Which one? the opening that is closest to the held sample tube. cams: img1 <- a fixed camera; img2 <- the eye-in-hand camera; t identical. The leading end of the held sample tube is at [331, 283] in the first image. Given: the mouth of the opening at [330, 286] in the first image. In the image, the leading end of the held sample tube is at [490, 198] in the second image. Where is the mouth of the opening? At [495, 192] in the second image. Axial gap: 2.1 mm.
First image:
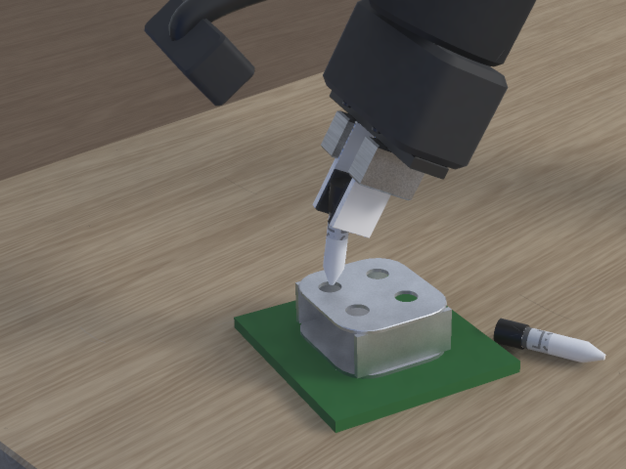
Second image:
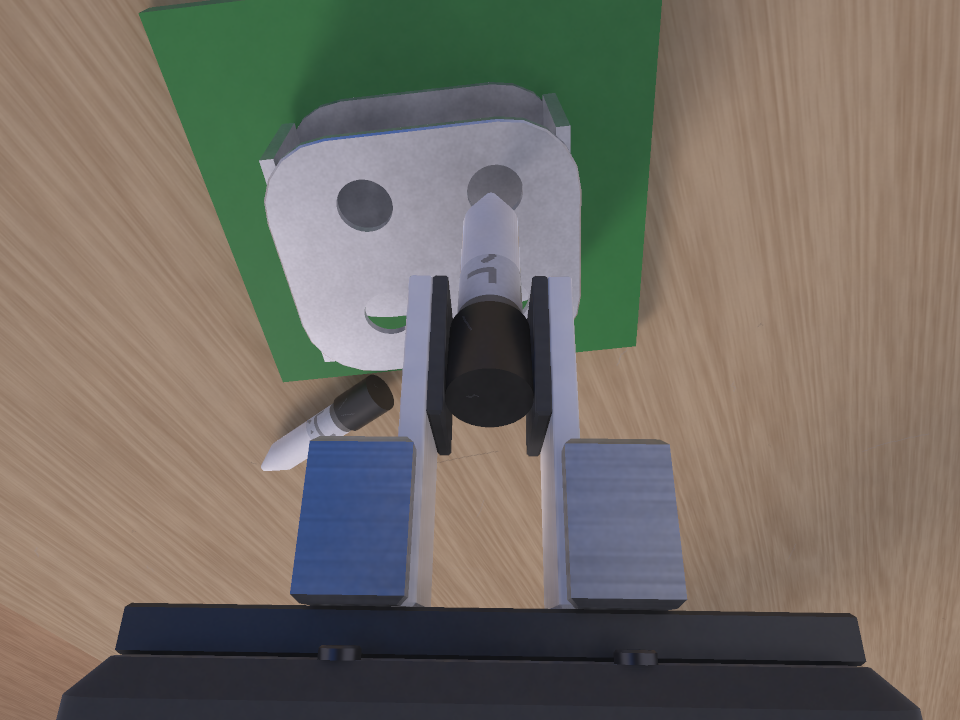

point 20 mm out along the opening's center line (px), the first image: [329, 252]
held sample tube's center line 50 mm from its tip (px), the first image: [342, 195]
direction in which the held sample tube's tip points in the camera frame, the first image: [-0.10, 0.89, 0.44]
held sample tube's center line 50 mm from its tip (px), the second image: [489, 366]
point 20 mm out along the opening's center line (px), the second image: [501, 235]
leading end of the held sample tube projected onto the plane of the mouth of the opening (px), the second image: [490, 194]
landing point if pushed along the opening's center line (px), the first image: [331, 287]
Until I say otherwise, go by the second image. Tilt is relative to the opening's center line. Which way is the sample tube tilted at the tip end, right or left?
Right
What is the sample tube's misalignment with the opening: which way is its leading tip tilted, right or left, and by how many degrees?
Right, 4 degrees
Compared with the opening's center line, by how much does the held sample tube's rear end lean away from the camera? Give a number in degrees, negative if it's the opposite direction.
6
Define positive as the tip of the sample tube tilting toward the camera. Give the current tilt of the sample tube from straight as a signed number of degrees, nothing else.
6
